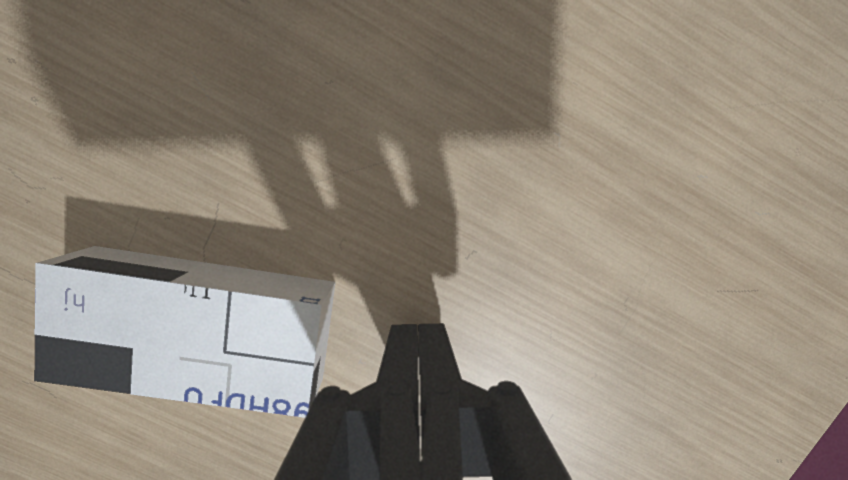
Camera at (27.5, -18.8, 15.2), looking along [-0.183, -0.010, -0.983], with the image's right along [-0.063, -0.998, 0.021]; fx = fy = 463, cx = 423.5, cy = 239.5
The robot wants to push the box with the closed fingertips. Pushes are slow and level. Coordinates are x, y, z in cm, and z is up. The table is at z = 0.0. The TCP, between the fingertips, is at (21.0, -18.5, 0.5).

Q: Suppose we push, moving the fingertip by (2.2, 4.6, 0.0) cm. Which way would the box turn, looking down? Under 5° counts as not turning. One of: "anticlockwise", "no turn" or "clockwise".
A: anticlockwise

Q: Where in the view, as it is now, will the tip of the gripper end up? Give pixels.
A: (274, 294)

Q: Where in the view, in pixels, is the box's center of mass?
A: (195, 328)
